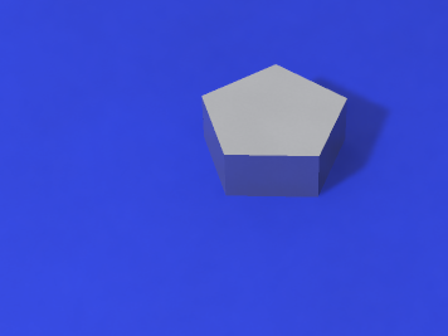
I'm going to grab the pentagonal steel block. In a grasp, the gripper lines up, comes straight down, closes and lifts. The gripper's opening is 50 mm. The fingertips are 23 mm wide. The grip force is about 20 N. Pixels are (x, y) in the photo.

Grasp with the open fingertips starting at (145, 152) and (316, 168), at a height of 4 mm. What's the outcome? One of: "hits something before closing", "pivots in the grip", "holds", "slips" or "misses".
hits something before closing
